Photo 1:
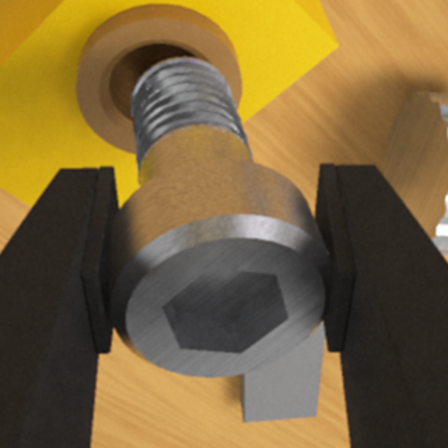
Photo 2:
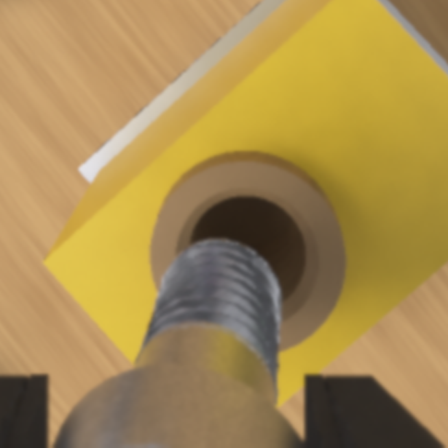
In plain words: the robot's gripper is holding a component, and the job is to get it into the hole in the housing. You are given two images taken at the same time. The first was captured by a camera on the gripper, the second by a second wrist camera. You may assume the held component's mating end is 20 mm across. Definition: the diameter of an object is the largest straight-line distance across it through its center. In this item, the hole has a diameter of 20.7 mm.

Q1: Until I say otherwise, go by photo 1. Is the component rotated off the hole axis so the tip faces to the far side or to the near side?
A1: Far side

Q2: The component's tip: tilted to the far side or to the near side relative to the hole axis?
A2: Far side

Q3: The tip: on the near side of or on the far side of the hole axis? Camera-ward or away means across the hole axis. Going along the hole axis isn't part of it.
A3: Near side
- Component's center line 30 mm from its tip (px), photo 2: [196, 426]
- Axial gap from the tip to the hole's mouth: 7.0 mm

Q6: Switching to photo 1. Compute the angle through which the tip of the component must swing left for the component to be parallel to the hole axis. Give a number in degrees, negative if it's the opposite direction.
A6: -3

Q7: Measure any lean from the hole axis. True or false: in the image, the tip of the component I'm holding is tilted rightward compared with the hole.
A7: False
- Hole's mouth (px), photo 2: [246, 259]
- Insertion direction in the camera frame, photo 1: [-0.07, -0.62, 0.78]
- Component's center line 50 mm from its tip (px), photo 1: [220, 285]
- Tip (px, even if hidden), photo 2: [221, 294]
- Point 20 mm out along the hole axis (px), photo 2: [245, 321]
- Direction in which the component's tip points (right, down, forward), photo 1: [-0.13, -0.58, 0.81]
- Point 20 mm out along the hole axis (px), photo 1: [163, 153]
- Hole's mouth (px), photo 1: [159, 92]
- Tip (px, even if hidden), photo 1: [180, 99]
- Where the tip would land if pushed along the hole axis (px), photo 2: [223, 274]
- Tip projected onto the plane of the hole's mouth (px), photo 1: [179, 79]
